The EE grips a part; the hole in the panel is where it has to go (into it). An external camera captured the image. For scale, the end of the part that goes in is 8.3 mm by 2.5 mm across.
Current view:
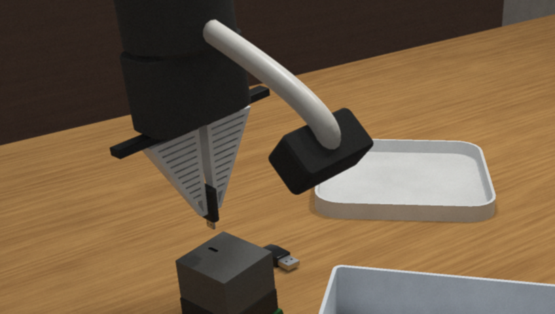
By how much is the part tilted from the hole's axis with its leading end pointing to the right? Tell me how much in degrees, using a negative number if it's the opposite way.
-1.1
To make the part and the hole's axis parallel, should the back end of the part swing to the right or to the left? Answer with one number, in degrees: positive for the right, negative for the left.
-1.1
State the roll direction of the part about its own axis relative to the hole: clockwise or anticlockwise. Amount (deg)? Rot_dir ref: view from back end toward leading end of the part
Unclear from this view: somewhere between 13.0° clockwise and 24.0° anticlockwise. A closer look or another angle would help.
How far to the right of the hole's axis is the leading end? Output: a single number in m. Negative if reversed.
0.0007
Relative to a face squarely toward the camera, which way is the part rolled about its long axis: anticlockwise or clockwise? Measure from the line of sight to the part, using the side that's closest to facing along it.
Anticlockwise
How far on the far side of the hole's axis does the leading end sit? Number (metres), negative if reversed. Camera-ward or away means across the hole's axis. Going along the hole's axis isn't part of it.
-0.0003
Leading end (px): (211, 227)
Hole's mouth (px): (213, 249)
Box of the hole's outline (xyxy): [208, 247, 218, 252]
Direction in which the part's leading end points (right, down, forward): [0.06, 0.90, 0.43]
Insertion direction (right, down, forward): [0.07, 0.89, 0.45]
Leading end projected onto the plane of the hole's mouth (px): (214, 249)
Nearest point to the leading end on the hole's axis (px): (210, 227)
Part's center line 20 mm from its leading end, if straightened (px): (208, 201)
